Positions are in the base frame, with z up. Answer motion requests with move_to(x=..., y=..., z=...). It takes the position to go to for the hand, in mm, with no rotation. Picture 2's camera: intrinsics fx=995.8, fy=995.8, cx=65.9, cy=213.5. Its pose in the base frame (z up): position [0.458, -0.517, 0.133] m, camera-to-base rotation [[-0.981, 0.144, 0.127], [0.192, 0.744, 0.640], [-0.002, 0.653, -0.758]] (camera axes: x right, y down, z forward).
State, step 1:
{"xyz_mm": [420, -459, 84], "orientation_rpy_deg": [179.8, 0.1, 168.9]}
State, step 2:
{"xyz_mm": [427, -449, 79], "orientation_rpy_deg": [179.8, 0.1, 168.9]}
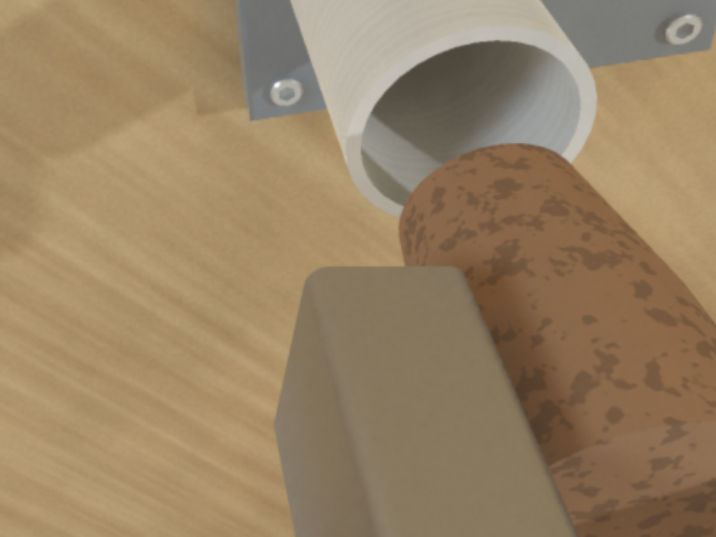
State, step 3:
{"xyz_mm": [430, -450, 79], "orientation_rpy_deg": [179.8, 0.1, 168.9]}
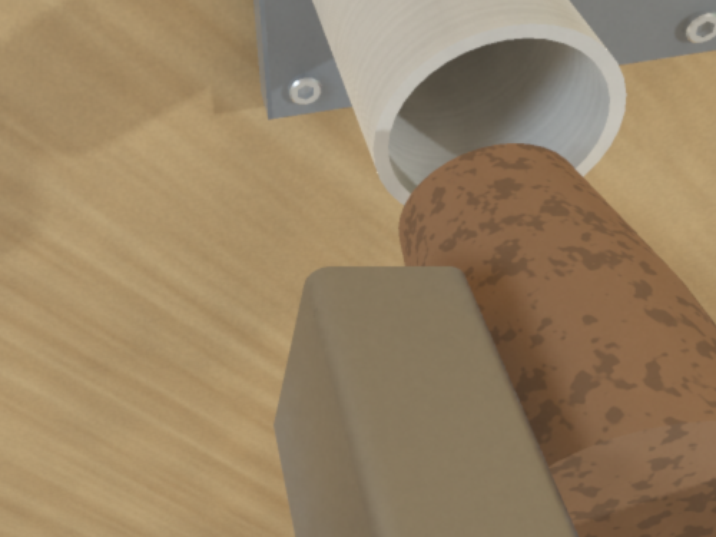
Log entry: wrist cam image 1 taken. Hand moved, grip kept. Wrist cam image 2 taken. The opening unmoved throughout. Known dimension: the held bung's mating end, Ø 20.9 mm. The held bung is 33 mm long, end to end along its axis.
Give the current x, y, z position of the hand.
[430, -450, 79]
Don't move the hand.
move_to(x=430, y=-450, z=79)
